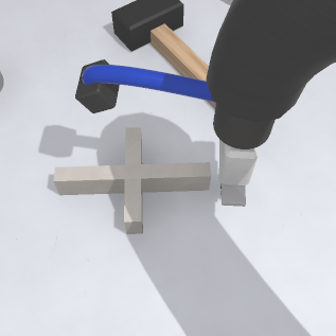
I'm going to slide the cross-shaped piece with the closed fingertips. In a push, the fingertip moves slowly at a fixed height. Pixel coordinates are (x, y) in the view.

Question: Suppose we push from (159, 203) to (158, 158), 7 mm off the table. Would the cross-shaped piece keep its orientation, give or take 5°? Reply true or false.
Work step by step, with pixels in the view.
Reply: In the view, it goes mostly up.
The center of mass is at (133, 179).
The push's line passes right of the center of mass.
Pushing up, right of the center of mass, turns it counterclockwise.
Answer: false
